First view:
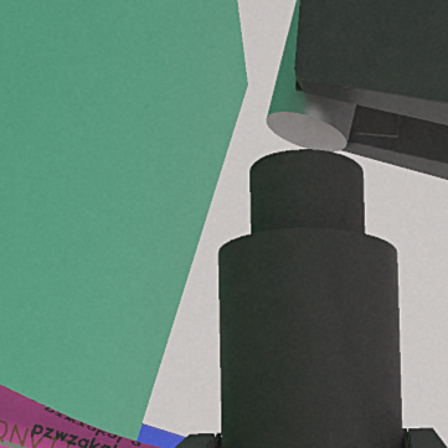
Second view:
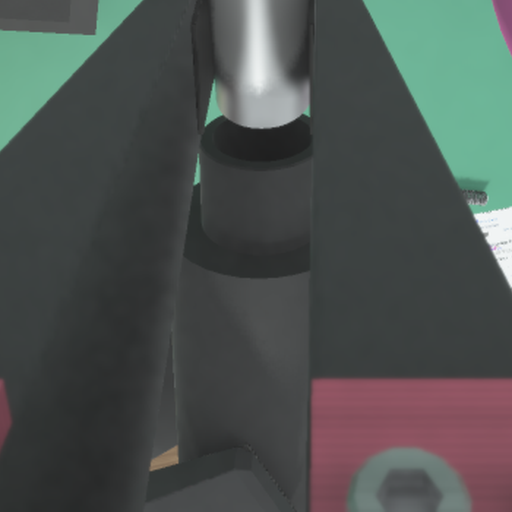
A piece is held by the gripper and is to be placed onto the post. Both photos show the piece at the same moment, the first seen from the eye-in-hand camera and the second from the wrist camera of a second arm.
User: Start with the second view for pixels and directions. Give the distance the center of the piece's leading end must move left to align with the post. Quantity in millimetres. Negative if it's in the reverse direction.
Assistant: -0.4
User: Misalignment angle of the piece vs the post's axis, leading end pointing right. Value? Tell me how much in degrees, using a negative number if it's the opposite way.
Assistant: 1.9
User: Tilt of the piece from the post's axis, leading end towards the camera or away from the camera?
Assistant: away
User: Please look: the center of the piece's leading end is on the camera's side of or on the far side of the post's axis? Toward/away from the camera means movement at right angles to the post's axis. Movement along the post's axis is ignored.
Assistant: camera's side
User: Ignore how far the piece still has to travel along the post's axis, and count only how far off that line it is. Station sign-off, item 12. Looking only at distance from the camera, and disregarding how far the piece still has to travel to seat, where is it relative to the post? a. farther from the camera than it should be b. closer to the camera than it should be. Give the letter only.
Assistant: b
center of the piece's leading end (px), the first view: (306, 171)
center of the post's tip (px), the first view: (306, 132)
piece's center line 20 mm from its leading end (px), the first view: (309, 283)
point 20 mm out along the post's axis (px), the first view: (279, 240)
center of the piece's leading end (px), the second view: (262, 135)
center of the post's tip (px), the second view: (263, 95)
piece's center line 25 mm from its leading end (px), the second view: (264, 268)
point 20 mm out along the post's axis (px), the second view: (267, 185)
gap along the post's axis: 6.9 mm
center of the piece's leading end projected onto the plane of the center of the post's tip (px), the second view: (261, 103)
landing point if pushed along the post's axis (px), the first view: (316, 134)
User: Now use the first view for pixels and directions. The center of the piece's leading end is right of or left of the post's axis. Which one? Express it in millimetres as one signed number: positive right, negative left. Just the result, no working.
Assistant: 1.7
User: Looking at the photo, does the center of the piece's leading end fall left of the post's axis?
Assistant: no
